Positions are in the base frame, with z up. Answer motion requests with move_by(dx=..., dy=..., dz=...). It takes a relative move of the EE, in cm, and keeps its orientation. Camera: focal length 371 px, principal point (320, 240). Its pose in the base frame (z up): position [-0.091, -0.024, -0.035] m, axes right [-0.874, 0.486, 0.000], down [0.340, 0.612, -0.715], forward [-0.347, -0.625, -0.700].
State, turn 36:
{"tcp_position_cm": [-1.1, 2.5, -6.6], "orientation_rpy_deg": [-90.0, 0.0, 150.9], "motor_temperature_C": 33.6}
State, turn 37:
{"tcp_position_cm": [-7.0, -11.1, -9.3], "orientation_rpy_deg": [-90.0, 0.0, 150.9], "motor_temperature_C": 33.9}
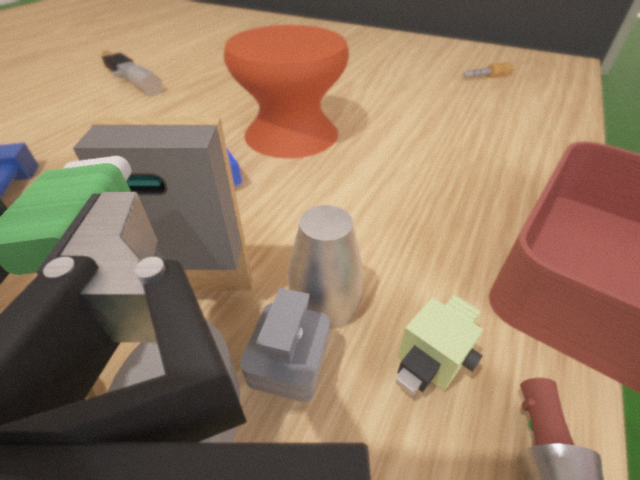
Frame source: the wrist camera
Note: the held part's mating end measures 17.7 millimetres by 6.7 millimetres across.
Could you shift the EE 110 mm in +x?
move_by(dx=11.0, dy=0.0, dz=0.0)

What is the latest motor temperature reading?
33.9 C

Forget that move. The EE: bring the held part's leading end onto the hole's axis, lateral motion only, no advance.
move_by(dx=-0.4, dy=0.2, dz=-1.1)

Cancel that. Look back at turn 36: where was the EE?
[-1.1, 2.5, -6.6]
